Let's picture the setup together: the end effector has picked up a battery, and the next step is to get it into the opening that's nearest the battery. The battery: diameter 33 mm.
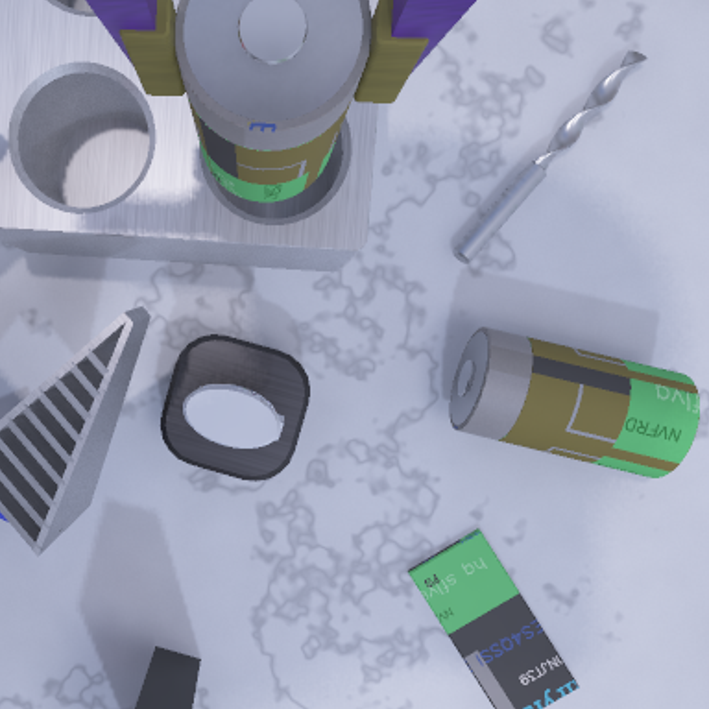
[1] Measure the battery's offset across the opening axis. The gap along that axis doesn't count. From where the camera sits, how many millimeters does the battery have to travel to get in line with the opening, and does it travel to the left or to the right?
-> 2 mm, to the right
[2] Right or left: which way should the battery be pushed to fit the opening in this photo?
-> It should be pushed to the right.
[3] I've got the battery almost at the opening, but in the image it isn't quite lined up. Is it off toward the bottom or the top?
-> top
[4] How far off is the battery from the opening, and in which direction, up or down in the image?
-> 1 mm up
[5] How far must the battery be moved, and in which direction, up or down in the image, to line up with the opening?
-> 1 mm down
